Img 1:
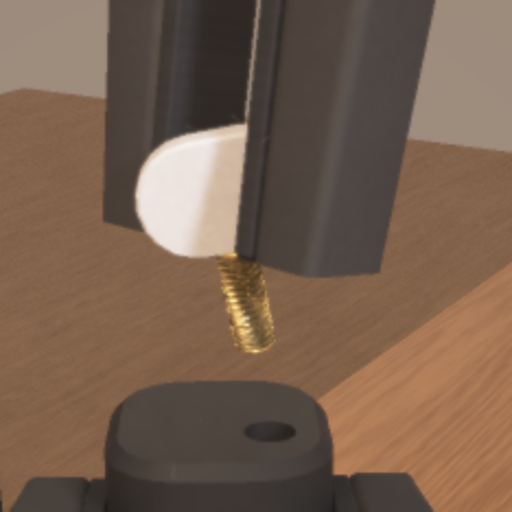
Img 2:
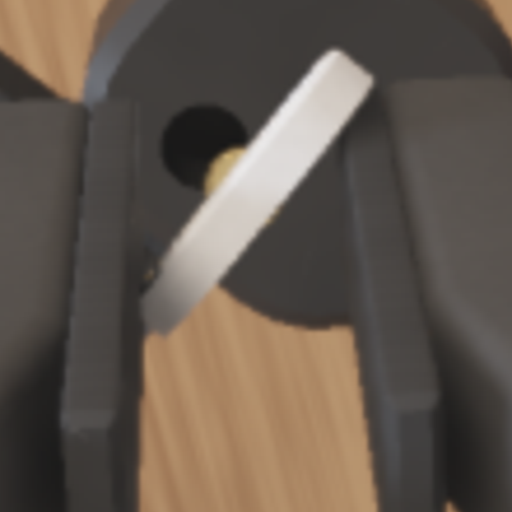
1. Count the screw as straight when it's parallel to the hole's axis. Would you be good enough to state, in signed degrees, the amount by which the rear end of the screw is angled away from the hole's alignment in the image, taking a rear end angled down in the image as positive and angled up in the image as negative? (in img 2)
-14°
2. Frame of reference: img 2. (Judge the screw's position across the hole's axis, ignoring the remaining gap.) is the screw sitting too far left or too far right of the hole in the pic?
too far right
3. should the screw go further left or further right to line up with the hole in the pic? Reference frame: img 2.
further left
